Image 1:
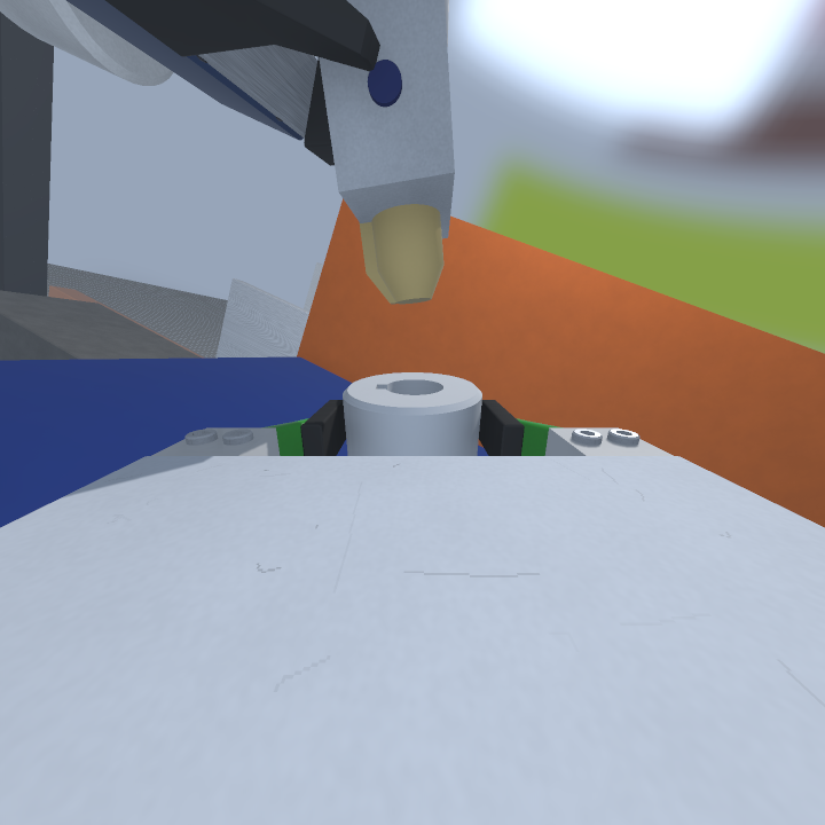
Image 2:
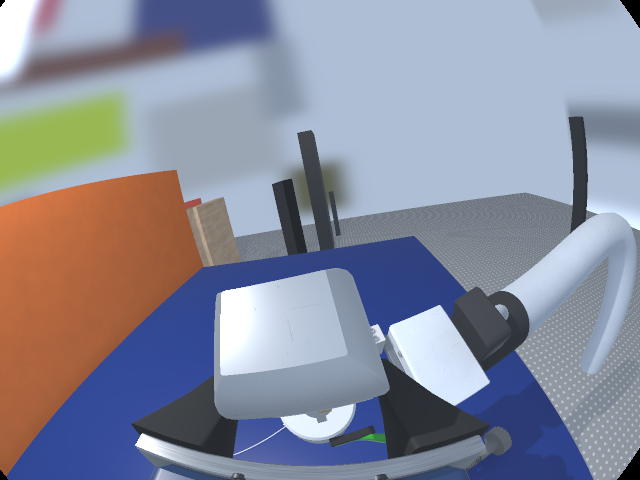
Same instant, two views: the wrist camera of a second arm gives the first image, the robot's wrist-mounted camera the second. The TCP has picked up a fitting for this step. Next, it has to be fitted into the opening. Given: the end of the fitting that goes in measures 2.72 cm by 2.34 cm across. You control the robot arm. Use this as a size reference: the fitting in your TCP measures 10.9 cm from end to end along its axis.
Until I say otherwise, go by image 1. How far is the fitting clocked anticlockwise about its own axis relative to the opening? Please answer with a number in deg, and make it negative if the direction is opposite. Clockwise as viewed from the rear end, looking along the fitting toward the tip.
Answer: -5
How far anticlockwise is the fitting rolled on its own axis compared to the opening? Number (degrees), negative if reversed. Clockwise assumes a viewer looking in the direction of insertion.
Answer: -5
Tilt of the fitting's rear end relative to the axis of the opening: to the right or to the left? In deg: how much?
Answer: Left, 6°
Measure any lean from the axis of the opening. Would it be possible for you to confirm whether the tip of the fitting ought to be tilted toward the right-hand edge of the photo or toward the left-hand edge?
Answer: It ought to be tilted toward the left-hand edge.
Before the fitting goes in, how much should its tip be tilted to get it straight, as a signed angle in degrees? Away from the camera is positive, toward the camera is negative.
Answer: +6°
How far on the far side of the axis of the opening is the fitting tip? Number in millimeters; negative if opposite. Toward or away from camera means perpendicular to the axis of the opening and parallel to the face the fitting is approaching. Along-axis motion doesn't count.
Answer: -5.3
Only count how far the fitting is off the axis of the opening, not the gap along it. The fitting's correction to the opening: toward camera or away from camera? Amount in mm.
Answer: Away from camera, 5.3 mm.
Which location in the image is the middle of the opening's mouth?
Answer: [414, 386]
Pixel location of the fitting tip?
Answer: [413, 301]
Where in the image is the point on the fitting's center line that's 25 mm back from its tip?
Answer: [406, 223]
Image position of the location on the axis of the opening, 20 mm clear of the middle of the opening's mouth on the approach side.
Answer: [414, 337]
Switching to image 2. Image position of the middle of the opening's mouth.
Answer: [317, 402]
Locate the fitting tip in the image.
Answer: [323, 390]
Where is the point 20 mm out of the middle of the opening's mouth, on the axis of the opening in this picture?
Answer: [315, 396]
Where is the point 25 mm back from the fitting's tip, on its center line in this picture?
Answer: [318, 384]
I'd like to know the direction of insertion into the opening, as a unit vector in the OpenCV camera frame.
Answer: [0.06, 0.78, 0.62]
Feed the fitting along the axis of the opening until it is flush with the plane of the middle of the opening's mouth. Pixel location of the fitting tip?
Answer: [324, 401]
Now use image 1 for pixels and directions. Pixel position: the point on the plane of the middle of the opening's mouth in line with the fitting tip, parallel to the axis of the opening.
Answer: [413, 390]
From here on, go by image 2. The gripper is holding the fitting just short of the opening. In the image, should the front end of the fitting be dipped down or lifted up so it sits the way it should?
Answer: down
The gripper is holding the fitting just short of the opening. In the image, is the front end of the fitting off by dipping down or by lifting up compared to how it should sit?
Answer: up
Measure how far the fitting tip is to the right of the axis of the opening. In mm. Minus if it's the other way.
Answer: +5.2
